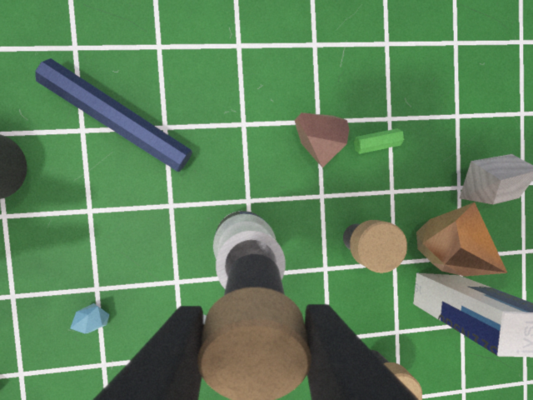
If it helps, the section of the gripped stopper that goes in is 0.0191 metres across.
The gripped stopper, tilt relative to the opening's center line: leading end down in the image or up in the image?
Up
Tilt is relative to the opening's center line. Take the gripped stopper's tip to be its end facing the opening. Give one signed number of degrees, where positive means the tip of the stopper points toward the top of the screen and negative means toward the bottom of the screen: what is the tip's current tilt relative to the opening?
20
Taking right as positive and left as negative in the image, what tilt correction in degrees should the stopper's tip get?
-4°
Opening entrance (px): (251, 265)
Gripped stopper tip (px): (254, 276)
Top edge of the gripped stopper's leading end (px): (254, 254)
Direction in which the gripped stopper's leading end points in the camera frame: [-0.03, -0.39, 0.92]
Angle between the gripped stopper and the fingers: 10 degrees
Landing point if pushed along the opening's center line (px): (251, 265)
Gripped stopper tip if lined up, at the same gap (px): (254, 276)
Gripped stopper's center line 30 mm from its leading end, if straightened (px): (264, 309)
